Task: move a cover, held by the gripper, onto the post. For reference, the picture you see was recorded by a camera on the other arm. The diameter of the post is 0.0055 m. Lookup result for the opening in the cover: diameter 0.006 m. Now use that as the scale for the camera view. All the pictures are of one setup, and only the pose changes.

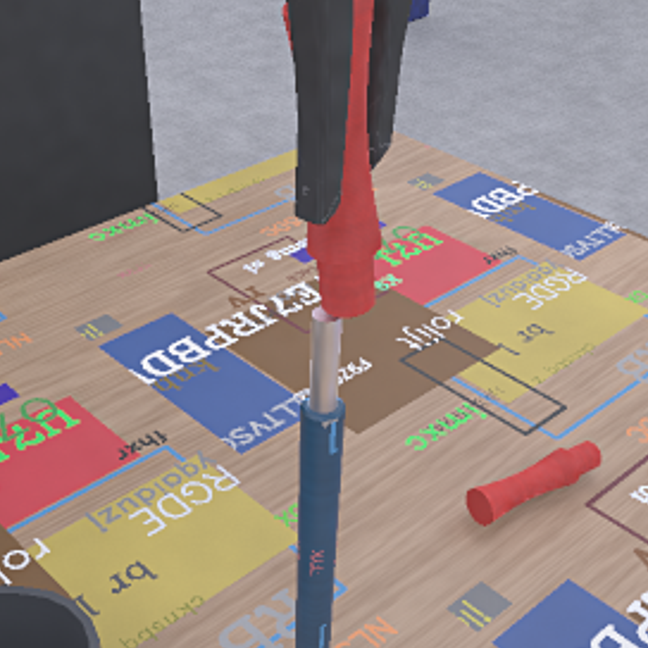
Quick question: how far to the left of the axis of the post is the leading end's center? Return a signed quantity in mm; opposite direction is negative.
-3.7

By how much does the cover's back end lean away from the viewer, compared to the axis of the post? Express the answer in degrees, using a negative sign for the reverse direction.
-3

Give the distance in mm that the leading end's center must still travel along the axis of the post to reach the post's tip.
0.7 mm

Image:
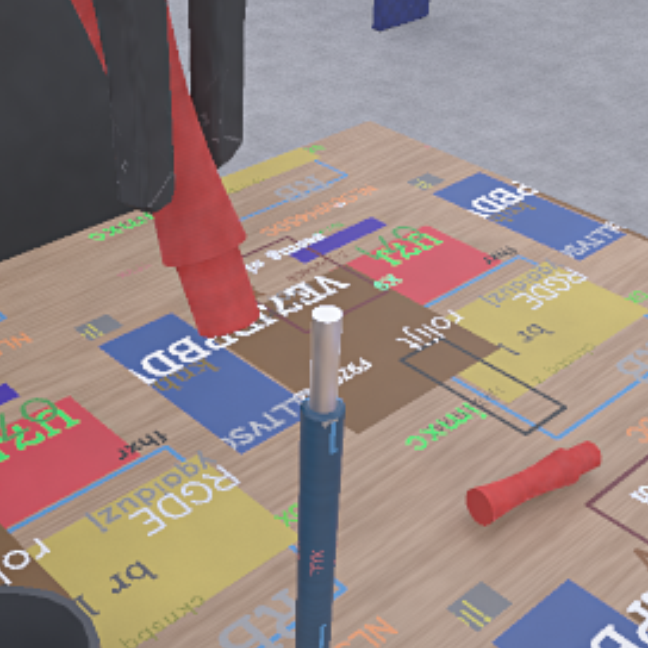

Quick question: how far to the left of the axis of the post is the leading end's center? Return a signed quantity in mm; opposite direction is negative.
16.1

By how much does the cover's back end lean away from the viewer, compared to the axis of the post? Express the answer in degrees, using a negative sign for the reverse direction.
15

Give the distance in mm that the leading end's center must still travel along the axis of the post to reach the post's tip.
11.7 mm

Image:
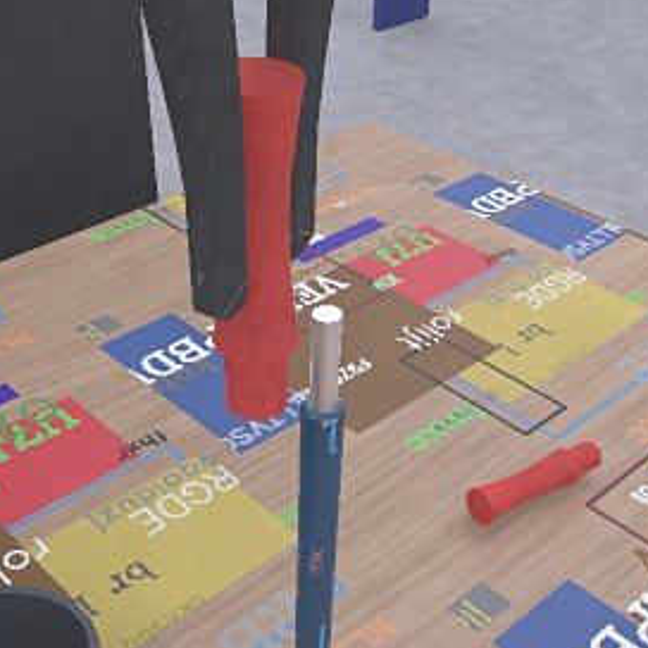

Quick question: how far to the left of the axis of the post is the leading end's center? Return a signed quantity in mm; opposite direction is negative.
11.6

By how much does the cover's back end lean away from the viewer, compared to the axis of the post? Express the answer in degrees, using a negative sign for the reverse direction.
0

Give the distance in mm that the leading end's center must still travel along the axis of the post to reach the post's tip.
0.2 mm

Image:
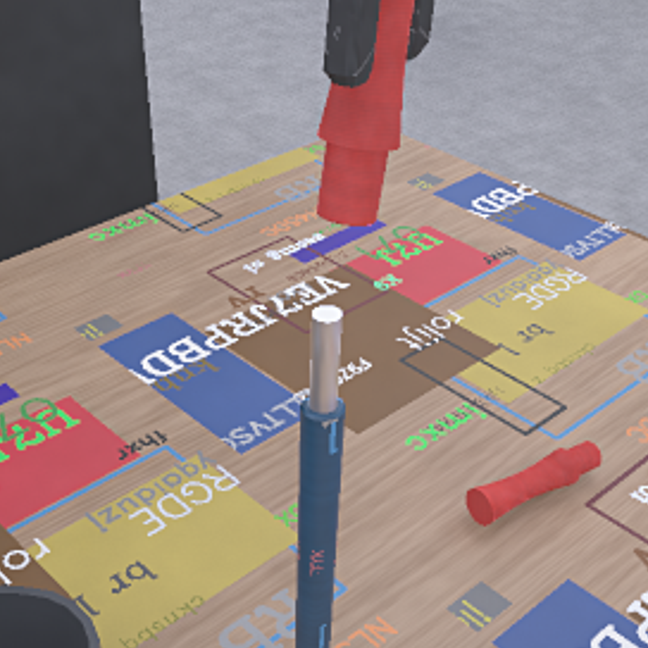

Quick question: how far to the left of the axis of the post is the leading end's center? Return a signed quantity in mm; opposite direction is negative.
-2.5

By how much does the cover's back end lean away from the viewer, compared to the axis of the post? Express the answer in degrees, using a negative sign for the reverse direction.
12

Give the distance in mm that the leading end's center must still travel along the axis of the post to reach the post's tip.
19.5 mm

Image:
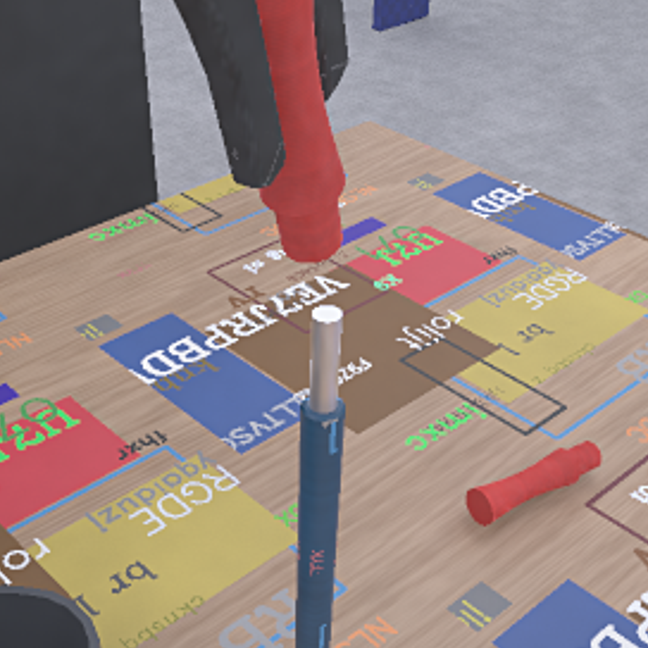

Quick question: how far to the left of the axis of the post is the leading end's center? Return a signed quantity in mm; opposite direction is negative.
2.9

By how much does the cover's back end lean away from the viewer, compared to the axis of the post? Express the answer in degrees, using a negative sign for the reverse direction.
-18

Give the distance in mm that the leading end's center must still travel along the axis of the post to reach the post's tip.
17.7 mm

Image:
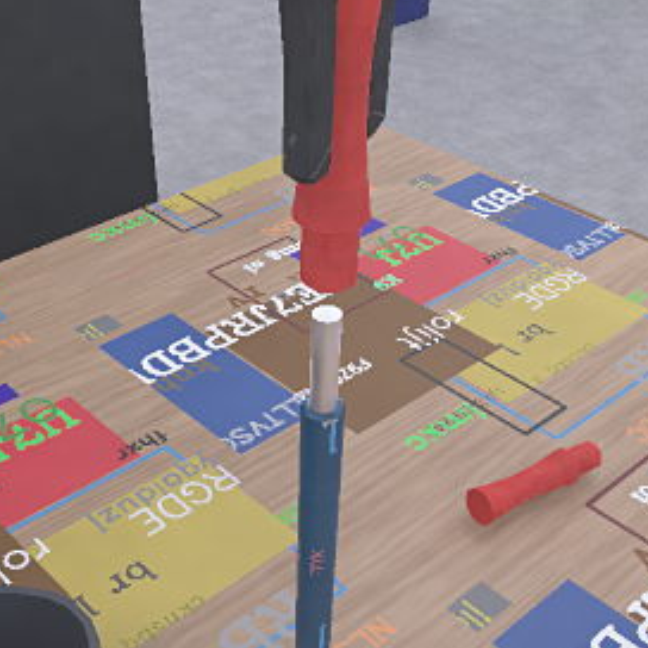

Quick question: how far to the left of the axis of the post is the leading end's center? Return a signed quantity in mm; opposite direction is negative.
0.0

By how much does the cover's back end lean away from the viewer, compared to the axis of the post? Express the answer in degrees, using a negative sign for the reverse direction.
0

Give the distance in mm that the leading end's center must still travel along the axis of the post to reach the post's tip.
7.1 mm

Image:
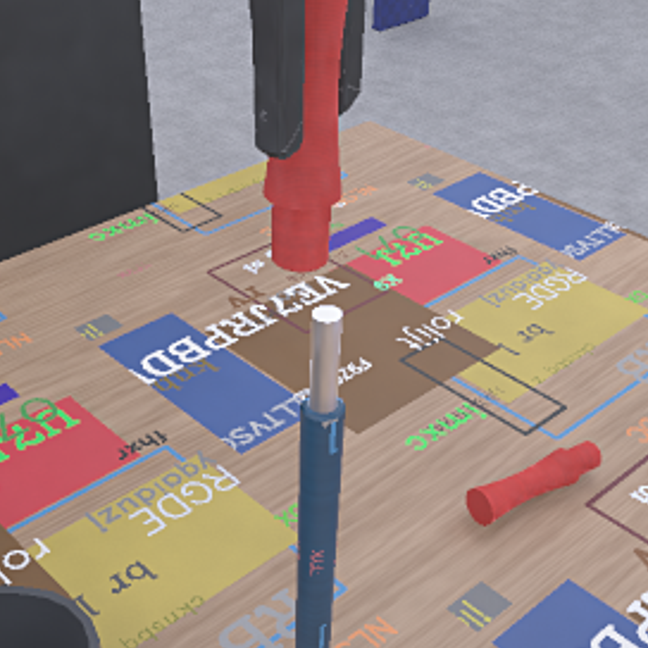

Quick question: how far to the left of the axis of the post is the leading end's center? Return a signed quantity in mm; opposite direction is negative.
5.2

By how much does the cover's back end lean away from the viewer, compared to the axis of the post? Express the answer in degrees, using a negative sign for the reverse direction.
2

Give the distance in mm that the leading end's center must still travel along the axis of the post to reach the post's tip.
9.4 mm

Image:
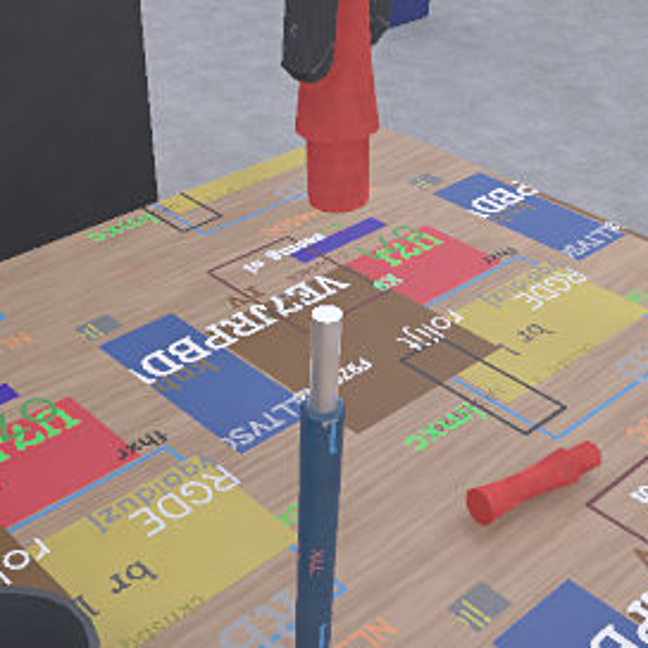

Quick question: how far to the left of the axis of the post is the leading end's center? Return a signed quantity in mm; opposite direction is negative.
-1.1

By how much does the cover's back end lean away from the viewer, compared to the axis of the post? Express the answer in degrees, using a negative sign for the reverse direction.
2

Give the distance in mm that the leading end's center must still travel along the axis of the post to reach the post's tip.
21.2 mm
